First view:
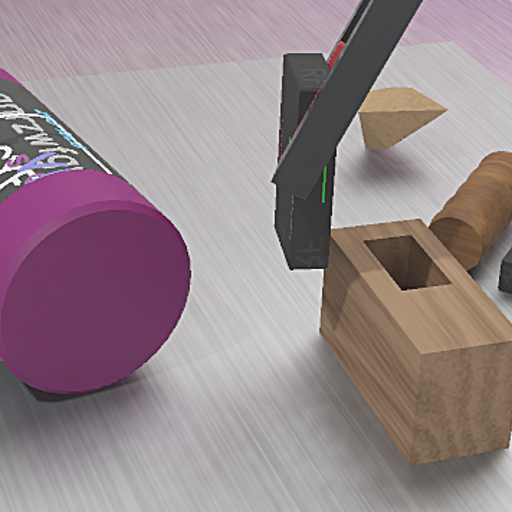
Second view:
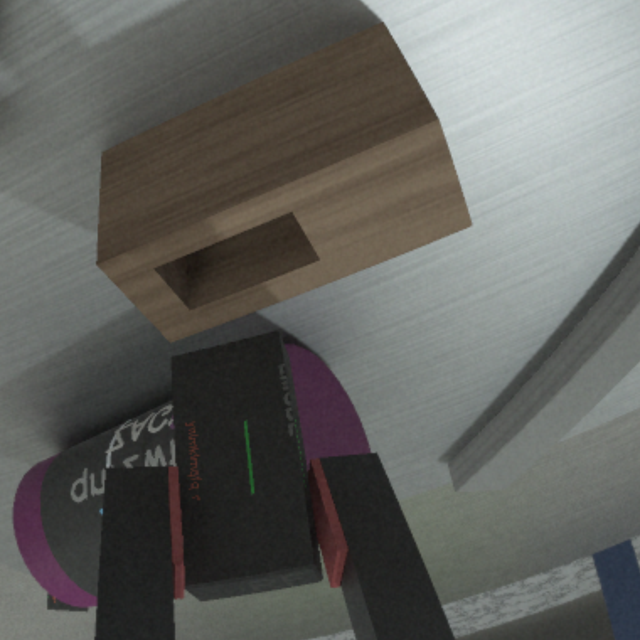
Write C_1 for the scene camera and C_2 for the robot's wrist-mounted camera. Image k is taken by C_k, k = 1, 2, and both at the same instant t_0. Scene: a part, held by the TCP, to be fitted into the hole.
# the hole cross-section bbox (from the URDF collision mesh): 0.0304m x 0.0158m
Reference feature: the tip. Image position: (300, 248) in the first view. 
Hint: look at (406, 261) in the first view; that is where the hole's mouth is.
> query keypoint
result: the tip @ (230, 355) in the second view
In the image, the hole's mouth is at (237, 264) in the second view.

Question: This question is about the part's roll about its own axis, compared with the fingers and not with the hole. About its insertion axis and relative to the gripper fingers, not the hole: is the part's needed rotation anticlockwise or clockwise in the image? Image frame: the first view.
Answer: clockwise
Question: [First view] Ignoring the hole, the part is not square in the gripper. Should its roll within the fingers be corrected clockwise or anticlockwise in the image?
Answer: Clockwise
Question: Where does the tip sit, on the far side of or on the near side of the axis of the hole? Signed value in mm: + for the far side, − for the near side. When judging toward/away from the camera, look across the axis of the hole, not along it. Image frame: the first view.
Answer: +3
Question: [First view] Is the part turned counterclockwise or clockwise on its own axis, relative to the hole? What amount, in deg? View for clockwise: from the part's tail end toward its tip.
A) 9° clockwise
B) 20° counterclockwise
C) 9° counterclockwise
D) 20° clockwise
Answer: A
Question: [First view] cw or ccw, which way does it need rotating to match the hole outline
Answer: ccw
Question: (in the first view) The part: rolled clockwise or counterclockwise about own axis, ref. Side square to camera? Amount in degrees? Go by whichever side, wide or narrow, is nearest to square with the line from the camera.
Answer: 12° counterclockwise
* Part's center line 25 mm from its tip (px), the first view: (305, 172)
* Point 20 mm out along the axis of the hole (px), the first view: (412, 200)
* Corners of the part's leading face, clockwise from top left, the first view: (276, 229), (309, 228), (325, 268), (290, 270)
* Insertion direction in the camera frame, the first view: [-0.06, 0.87, 0.48]
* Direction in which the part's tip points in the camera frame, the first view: [-0.06, 0.87, 0.48]
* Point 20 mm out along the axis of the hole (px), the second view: (248, 343)
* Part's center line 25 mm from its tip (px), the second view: (240, 448)
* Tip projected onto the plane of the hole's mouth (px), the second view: (230, 354)
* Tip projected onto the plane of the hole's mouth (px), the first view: (300, 249)
